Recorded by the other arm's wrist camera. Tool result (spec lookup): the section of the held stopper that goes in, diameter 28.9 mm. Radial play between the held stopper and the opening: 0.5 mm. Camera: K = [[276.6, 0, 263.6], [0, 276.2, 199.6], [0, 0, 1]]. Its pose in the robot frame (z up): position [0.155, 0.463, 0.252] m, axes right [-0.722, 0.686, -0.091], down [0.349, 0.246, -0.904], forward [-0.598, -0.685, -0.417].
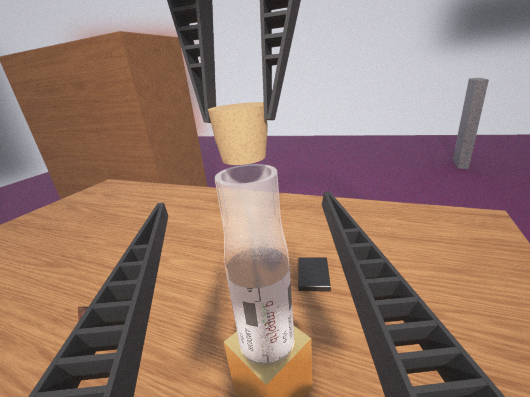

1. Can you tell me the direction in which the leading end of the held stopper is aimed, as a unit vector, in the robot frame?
[0.00, 0.00, -1.00]
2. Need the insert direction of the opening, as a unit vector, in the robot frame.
[0.00, 0.00, -1.00]
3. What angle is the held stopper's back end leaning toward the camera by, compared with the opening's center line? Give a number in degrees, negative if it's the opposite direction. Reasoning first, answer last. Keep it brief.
If it were straight, the held stopper would be seen about 74° from end-on
It's seen about 74° from end-on
Its back end leans 74 - 74 = 0°
=> 0
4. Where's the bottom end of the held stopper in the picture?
[244, 158]
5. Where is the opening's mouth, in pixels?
[246, 173]
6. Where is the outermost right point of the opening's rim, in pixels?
[271, 170]
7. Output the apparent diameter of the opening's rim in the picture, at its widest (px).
52 px
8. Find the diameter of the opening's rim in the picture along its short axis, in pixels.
17 px
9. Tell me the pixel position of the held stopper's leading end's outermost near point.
[244, 164]
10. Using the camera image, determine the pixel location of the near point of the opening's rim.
[247, 182]
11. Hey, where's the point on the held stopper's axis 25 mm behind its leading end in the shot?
[238, 111]
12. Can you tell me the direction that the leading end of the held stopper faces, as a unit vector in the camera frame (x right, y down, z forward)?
[0.09, 0.90, 0.42]
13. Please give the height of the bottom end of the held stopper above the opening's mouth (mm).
9.2 mm
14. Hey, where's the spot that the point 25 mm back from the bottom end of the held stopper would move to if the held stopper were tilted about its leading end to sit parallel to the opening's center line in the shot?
[238, 111]
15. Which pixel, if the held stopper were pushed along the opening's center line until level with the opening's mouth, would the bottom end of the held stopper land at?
[246, 173]
